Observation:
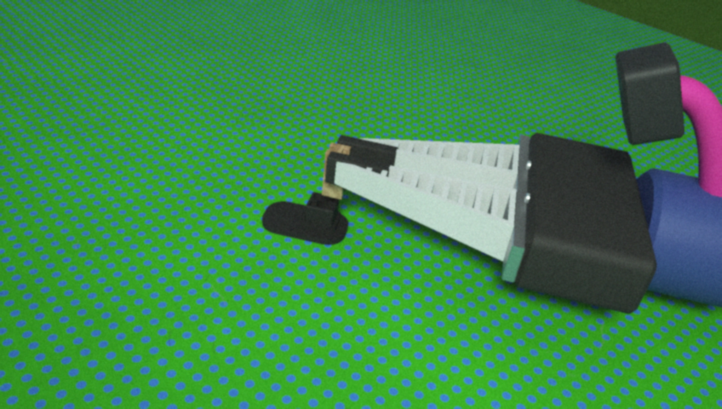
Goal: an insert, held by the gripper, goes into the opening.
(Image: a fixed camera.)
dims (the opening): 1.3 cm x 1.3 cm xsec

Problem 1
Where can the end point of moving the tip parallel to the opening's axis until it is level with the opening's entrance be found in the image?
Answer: x=333, y=203
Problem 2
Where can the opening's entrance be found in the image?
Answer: x=322, y=201
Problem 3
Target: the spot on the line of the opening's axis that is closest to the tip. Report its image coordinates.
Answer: x=323, y=190
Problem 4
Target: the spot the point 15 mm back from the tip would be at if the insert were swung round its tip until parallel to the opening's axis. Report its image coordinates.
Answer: x=336, y=169
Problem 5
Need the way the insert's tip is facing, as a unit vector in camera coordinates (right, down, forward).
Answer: [-0.11, 0.80, 0.59]
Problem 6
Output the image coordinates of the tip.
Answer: x=334, y=192
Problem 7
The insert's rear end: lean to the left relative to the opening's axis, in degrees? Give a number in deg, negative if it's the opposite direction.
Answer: 0.3
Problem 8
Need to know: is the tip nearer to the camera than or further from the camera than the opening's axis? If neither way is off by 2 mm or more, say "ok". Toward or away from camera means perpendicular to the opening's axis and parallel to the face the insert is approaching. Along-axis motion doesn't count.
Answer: ok
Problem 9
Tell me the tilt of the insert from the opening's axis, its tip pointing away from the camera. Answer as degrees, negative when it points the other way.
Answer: 1.6
